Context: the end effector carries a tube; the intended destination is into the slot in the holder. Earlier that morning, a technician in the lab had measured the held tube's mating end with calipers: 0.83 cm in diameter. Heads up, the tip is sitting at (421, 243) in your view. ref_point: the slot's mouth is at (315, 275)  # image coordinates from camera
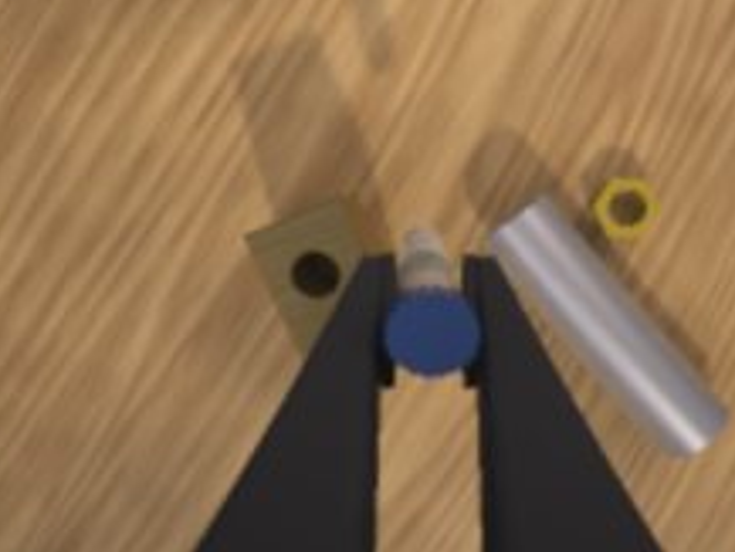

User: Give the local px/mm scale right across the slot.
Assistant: 4.6
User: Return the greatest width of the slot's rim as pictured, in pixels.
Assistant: 50
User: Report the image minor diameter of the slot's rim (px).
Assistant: 46
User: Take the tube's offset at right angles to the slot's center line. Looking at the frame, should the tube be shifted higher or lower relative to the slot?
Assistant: Lower
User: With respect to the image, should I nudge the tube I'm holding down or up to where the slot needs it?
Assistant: down
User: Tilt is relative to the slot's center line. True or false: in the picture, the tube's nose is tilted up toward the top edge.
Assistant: True
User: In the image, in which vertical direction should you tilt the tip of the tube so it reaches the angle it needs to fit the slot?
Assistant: Down
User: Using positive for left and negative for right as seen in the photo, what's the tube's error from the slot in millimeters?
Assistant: -23.1 mm
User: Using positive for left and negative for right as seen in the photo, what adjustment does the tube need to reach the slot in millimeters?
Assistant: +23.1 mm
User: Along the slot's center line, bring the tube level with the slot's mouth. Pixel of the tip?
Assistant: (421, 242)
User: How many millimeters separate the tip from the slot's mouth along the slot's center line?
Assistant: Unclear when looking along the axis: roughly 0 to 17 mm. A side view would help.
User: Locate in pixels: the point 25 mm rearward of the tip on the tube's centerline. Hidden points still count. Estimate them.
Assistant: (423, 258)
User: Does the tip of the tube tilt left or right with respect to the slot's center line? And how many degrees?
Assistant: 1° left
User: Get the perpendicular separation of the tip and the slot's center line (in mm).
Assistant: 24.5
